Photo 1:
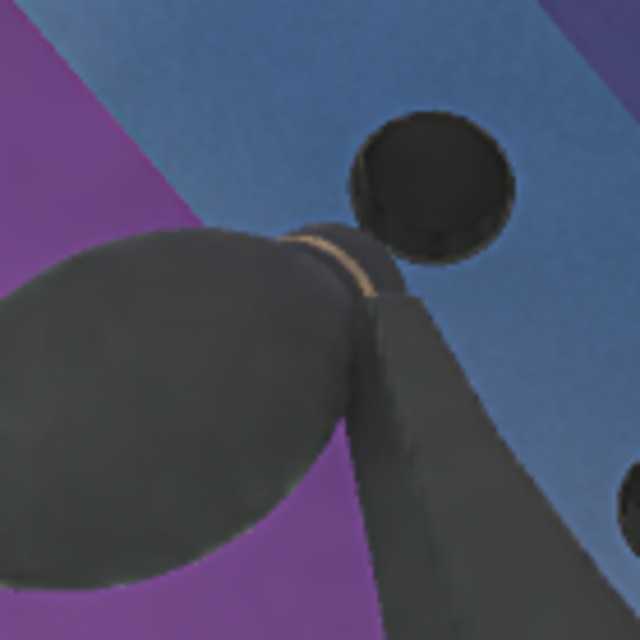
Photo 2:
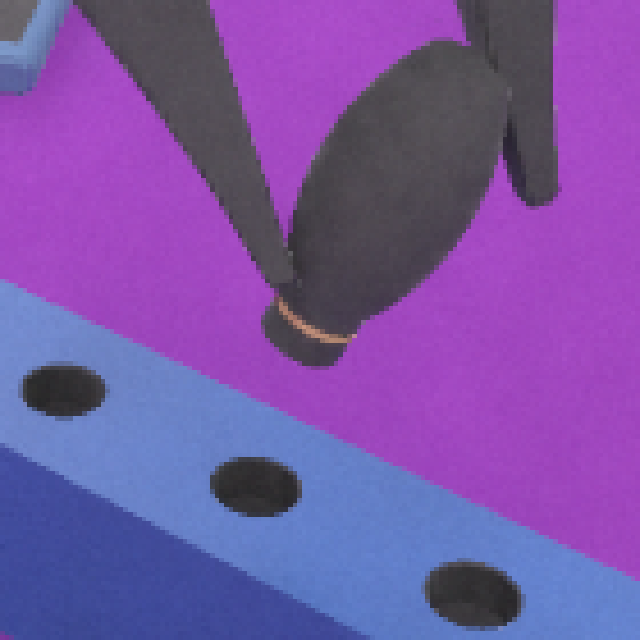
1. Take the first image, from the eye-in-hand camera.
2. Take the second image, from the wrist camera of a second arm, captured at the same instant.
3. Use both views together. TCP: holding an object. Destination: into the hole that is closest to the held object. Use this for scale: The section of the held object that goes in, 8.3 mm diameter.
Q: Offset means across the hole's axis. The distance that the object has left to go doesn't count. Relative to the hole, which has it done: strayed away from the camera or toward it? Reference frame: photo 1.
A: away

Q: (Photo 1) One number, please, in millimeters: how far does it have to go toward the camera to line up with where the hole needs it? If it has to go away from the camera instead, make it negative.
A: +1 mm

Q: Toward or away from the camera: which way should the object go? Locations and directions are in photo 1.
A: Toward the camera

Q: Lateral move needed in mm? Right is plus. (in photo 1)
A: 3 mm

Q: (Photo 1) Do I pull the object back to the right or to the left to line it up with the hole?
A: right

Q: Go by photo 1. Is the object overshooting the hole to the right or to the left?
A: left

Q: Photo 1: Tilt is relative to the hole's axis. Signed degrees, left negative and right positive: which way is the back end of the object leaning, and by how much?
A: -22°

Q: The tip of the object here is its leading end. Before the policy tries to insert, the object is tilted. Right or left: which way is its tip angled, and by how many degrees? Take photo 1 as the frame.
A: Right, 22 degrees
